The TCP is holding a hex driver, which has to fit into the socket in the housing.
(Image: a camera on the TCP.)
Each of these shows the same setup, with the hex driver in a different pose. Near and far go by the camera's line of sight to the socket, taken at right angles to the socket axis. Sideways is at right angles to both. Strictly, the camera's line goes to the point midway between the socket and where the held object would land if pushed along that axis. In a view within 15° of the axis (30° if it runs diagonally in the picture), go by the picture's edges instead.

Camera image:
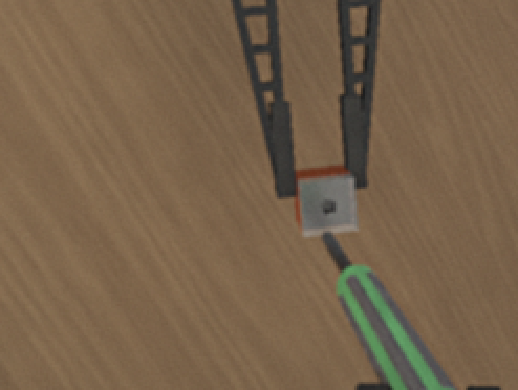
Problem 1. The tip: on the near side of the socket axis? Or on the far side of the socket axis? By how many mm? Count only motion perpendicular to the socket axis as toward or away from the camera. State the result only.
8.3 mm to the far side
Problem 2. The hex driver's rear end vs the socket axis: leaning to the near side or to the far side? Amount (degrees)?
1 deg to the far side

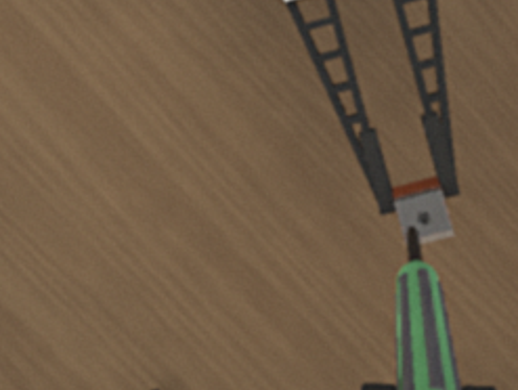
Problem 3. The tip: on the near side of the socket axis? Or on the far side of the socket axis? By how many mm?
5.2 mm to the near side
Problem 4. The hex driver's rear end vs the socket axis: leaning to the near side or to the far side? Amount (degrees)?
0 deg

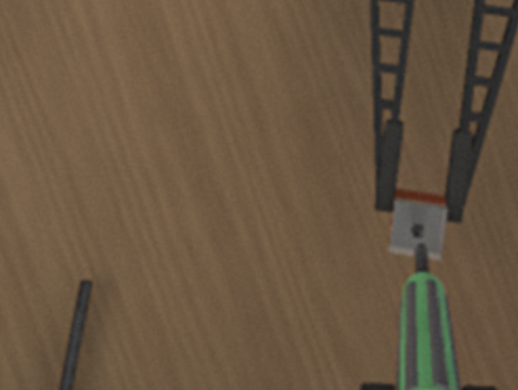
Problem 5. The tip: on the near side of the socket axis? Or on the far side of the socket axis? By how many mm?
3.0 mm to the far side
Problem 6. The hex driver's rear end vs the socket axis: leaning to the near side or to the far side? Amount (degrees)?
2 deg to the near side

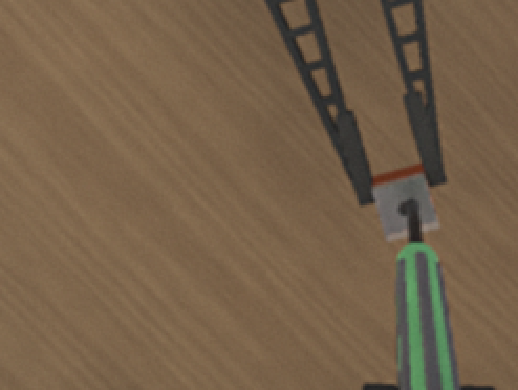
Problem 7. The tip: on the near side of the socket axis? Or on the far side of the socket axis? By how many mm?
1.8 mm to the near side
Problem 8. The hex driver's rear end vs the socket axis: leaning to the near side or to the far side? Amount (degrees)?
5 deg to the far side

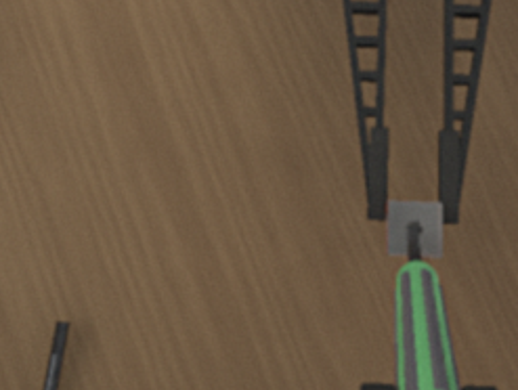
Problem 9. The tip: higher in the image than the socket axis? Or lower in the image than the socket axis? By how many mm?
1.0 mm lower
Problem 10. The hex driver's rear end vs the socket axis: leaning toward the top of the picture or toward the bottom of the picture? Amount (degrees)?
16 deg down

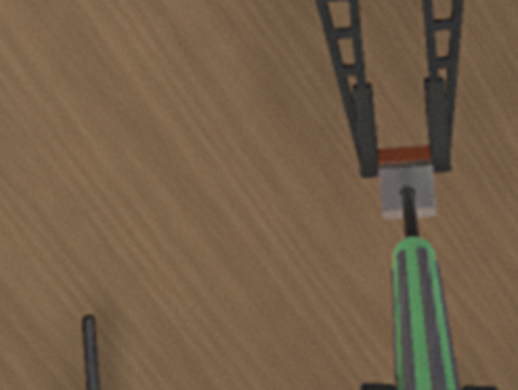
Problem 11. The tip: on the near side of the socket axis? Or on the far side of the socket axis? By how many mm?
0.2 mm to the near side
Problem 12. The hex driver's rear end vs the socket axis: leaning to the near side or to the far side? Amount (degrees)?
0 deg

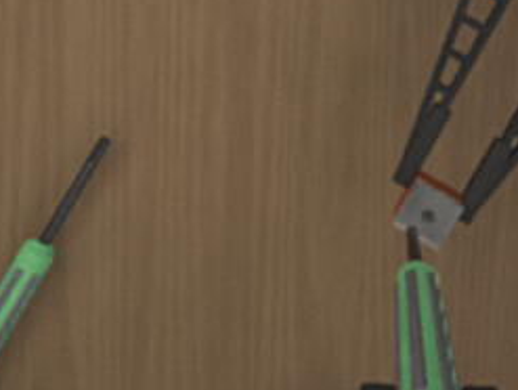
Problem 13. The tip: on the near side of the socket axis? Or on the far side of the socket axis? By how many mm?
1.4 mm to the far side
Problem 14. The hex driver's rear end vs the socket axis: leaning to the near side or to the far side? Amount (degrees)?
1 deg to the near side

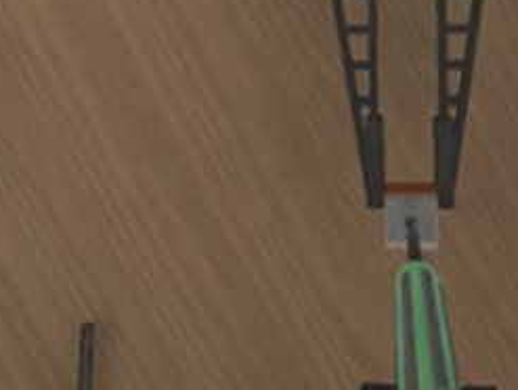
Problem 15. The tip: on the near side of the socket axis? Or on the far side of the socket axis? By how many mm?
0.0 mm
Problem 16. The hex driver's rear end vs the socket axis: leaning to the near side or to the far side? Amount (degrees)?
0 deg
